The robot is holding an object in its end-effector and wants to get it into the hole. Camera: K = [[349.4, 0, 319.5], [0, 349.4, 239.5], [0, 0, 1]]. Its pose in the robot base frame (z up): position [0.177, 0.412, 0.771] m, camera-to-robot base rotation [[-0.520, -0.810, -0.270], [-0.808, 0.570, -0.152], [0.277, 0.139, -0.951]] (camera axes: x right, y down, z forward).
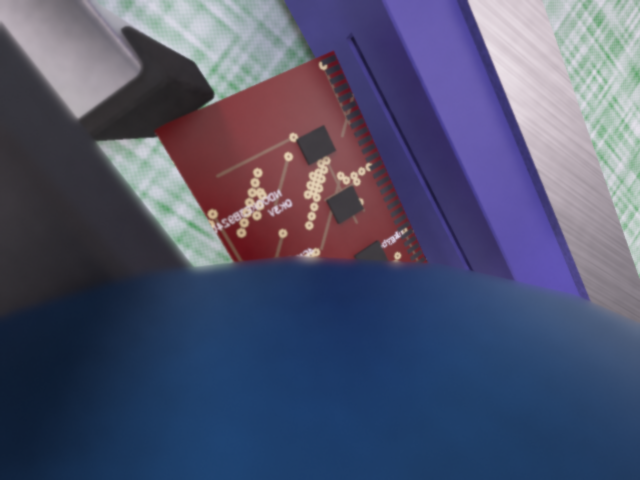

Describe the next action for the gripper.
Tilt the object's tail end 9° away from the camera, pivoting on its leading end. Then slide it straight in.

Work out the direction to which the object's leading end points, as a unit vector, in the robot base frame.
[-0.09, -0.99, -0.12]

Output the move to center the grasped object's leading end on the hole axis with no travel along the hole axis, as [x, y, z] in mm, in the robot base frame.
[0.0, 0.0, 0.0]

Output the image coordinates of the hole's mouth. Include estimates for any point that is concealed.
(443, 220)

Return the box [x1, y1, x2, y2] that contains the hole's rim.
[352, 45, 514, 353]

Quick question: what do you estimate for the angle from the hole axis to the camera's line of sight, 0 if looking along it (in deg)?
64°

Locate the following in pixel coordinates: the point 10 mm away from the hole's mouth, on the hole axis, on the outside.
(413, 243)

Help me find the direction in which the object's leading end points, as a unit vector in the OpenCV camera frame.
[0.81, -0.51, 0.29]

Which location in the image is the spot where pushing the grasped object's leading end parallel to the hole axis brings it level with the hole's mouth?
(444, 220)

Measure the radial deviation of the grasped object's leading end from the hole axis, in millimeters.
0.0 mm
